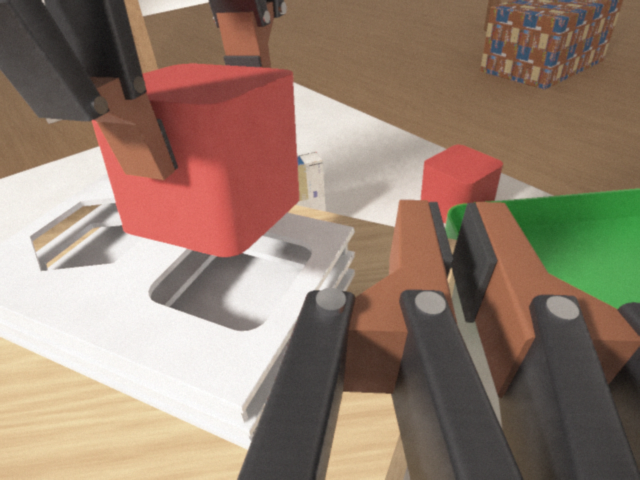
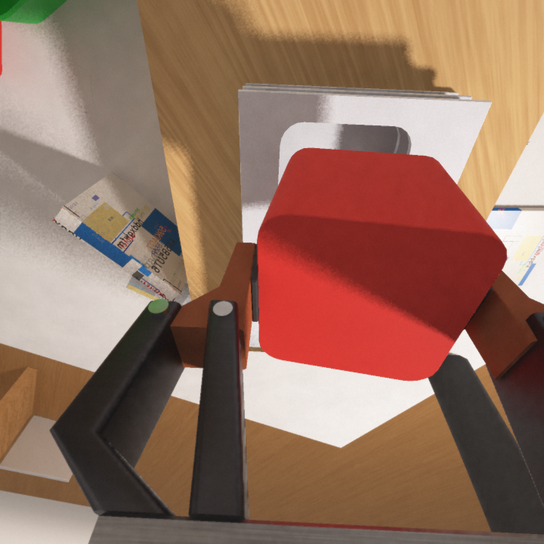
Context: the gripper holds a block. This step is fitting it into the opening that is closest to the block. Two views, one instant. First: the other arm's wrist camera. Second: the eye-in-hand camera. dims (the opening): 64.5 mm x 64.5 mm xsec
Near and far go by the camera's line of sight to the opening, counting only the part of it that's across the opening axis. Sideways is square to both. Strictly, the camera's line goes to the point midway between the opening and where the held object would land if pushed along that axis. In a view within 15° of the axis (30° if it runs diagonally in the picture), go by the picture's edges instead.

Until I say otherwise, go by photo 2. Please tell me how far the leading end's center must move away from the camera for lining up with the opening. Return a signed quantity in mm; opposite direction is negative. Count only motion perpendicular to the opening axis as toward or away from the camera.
-0.7

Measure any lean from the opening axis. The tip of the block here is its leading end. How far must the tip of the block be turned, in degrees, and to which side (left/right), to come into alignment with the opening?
8 degrees, left

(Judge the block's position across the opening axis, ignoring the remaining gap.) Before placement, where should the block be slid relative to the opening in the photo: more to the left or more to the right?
It should be slid more to the left.

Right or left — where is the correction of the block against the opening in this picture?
Left

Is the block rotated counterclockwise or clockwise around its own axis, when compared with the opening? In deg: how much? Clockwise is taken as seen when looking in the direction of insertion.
1° counterclockwise
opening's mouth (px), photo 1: [232, 269]
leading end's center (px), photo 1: [216, 212]
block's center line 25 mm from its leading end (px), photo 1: [207, 158]
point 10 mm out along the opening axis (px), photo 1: [229, 254]
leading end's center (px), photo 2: [351, 221]
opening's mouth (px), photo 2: [337, 190]
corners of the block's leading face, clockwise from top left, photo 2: [288, 145], [450, 157], [402, 281], [282, 266]
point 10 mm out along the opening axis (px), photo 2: [340, 197]
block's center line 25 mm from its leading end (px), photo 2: [353, 253]
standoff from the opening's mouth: 35.7 mm
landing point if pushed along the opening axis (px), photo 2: [339, 190]
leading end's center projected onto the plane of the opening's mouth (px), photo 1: [231, 270]
